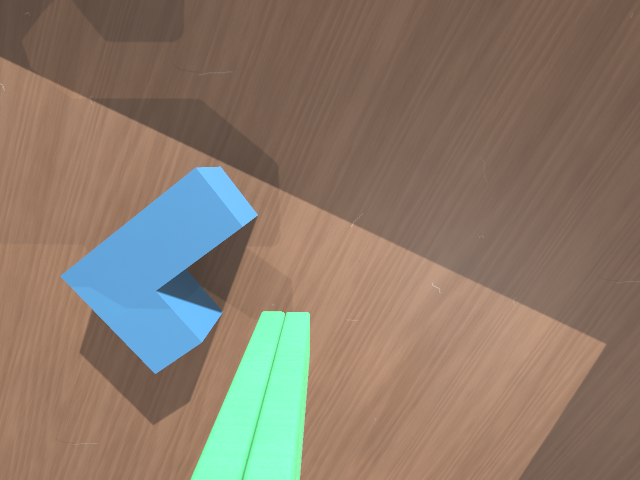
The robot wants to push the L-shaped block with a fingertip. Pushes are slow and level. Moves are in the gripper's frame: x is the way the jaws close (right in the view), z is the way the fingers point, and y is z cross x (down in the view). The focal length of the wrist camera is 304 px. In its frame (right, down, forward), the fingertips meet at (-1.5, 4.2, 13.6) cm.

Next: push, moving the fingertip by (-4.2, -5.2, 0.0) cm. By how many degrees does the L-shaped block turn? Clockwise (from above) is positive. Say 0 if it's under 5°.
-39

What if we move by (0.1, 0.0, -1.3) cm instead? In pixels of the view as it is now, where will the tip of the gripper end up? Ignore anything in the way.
(283, 351)

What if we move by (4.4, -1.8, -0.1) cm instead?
(388, 299)

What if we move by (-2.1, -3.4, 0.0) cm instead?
(235, 260)

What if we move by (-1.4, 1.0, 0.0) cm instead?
(255, 352)
